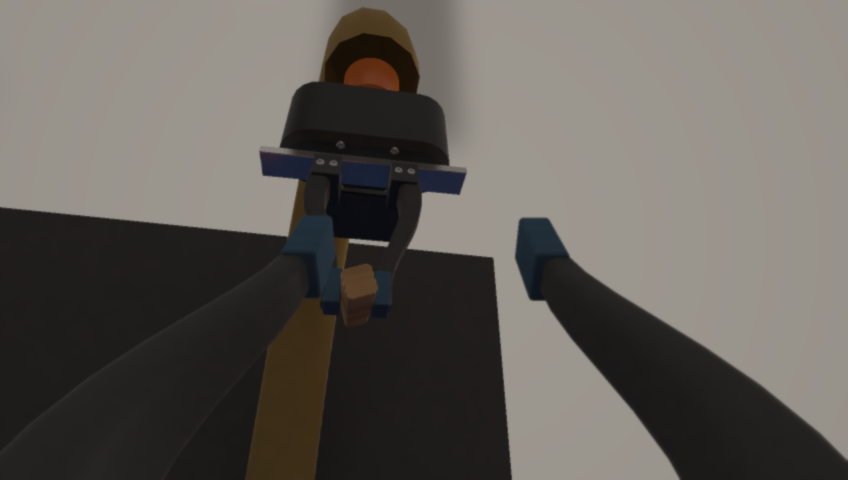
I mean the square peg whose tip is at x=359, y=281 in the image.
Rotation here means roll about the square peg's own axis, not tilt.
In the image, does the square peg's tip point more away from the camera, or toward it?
Toward
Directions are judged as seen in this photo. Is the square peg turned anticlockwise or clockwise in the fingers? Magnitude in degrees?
19° anticlockwise
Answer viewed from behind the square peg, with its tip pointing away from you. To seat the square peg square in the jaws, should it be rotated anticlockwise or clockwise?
Anticlockwise
